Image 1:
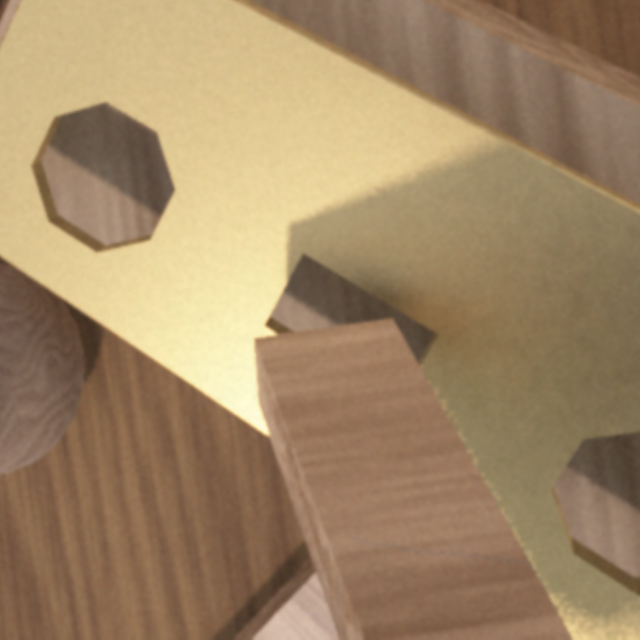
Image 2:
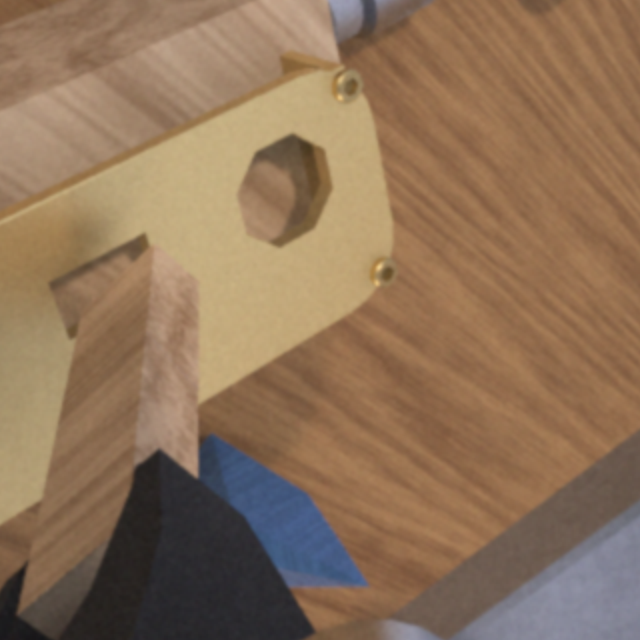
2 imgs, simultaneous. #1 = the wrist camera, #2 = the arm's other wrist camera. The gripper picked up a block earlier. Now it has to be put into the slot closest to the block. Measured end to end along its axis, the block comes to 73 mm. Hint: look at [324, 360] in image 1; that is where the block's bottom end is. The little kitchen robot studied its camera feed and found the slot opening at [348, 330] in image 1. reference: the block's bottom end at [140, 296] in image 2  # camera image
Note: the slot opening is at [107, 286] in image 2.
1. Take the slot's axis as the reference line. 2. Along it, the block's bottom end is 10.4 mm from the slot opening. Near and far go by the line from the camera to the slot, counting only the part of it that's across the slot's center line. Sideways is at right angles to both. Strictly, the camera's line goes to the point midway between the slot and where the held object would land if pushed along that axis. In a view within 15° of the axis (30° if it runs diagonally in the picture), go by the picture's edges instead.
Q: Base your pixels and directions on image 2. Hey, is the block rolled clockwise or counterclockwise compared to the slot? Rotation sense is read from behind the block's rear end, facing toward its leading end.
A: counterclockwise
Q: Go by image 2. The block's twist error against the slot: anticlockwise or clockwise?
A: The twist error is anticlockwise.
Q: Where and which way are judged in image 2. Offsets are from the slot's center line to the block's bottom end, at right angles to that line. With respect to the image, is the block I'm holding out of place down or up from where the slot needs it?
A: up
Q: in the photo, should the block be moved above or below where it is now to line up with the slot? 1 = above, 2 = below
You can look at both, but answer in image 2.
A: 2
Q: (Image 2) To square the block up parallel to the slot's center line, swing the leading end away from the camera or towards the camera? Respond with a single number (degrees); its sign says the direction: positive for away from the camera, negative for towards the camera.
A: -21.4
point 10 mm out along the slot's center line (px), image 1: [339, 357]
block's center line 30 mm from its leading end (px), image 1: [415, 565]
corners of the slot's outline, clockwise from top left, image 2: [47, 282], [145, 232], [163, 289], [69, 340]
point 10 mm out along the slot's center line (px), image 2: [134, 305]
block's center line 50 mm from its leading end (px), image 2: [120, 471]
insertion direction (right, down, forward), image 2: [-0.56, -0.31, 0.77]
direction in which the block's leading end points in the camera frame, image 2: [-0.05, -0.42, 0.91]
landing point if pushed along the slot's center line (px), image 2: [112, 276]
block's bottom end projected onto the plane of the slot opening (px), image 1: [335, 331]
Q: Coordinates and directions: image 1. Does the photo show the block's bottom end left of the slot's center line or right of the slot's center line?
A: left
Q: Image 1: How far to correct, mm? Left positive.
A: -1.5 mm
